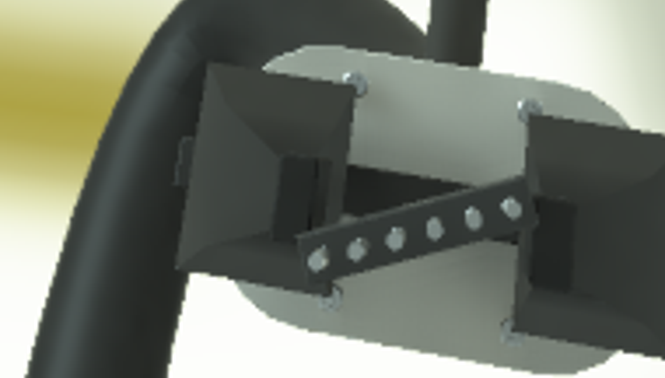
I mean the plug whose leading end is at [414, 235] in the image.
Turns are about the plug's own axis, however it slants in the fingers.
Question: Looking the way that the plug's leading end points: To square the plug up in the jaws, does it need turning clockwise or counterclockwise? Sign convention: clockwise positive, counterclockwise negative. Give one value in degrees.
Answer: -22
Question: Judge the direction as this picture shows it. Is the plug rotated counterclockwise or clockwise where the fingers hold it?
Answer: counterclockwise
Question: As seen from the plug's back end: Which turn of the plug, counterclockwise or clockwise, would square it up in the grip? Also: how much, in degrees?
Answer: 22° counterclockwise
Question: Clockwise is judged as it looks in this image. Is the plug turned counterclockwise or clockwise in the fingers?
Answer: counterclockwise
